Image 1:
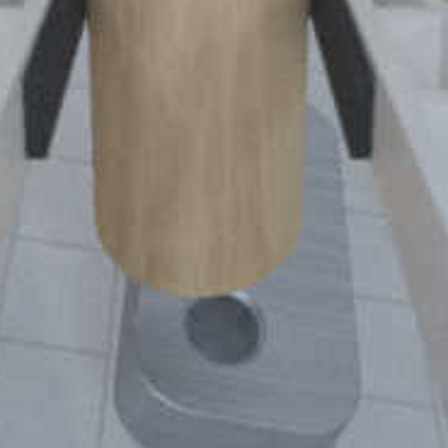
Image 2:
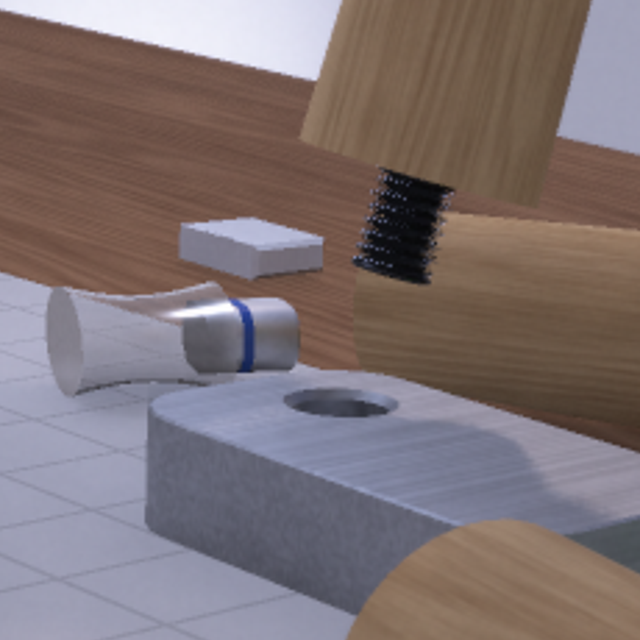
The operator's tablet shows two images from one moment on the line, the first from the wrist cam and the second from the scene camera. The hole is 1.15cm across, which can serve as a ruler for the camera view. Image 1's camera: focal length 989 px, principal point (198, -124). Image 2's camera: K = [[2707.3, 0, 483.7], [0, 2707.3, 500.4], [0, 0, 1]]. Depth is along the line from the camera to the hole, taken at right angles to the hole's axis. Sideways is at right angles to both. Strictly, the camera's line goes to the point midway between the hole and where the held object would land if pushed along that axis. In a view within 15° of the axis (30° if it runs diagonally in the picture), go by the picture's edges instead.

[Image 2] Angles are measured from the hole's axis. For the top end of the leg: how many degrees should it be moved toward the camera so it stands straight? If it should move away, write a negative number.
+7°

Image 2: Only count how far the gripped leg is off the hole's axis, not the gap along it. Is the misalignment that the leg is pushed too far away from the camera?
Yes

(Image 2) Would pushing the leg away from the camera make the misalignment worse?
Yes

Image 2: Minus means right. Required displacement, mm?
5 mm

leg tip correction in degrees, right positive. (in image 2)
13

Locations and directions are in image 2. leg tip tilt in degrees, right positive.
-13

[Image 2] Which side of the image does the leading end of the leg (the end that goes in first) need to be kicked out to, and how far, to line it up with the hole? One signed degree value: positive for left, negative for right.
-13°
